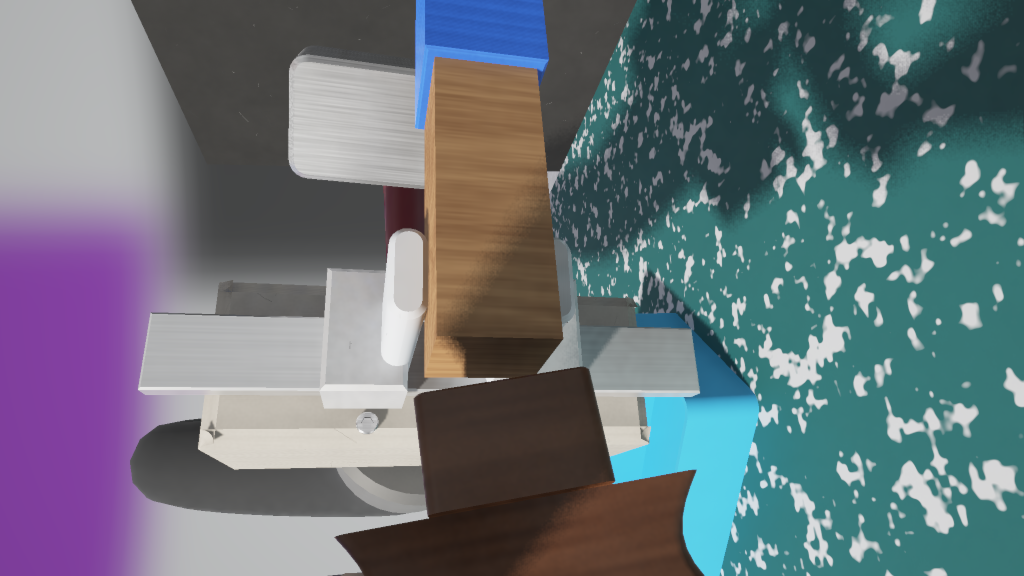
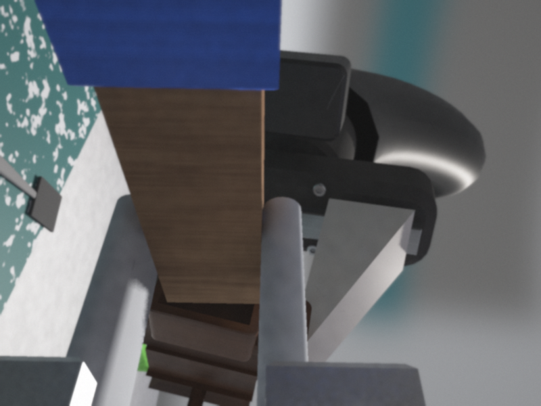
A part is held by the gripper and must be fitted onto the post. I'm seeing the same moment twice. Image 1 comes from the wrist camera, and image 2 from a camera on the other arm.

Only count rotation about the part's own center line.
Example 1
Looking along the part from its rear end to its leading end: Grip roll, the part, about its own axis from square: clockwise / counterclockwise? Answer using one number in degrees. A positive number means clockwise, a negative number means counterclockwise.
2
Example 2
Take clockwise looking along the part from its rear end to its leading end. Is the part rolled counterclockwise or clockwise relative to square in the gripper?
Clockwise
